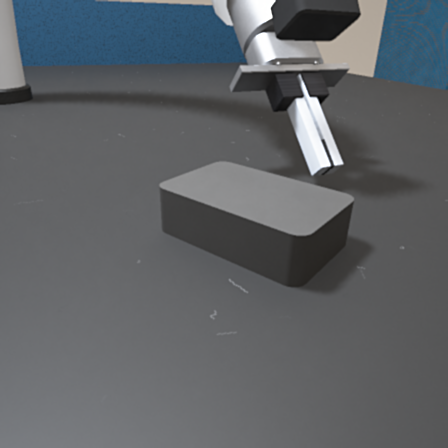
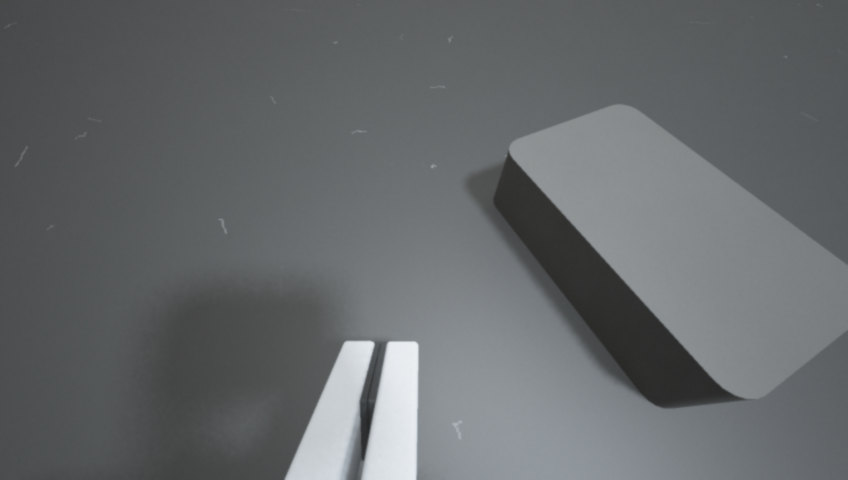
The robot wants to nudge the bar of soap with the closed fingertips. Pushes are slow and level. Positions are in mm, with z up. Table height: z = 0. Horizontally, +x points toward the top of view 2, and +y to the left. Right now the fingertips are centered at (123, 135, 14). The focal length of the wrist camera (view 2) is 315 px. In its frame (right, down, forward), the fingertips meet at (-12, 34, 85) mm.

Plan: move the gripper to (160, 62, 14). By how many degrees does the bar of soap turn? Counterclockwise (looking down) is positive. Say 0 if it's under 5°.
0
